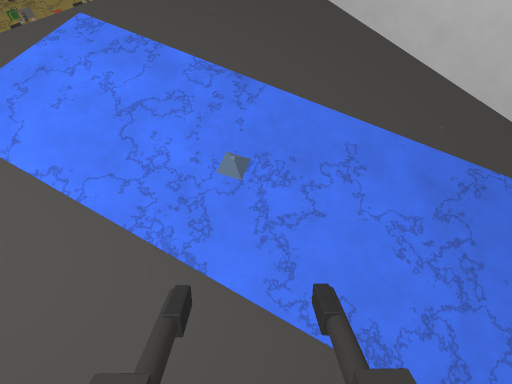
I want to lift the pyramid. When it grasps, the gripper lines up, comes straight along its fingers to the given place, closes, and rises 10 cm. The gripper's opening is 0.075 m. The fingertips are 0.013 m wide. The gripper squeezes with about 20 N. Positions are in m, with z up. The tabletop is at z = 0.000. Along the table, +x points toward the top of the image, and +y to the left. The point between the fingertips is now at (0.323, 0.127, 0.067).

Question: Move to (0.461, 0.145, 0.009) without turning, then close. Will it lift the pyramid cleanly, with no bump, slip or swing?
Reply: No.
